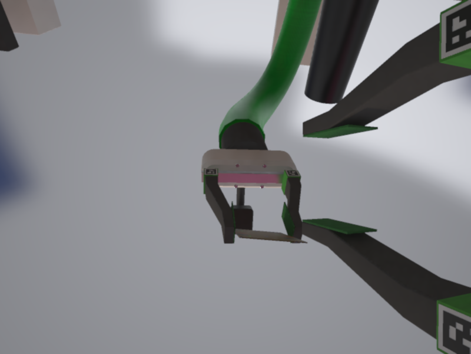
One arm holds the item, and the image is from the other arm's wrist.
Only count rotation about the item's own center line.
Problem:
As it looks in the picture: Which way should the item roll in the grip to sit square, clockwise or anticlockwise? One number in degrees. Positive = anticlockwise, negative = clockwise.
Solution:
5
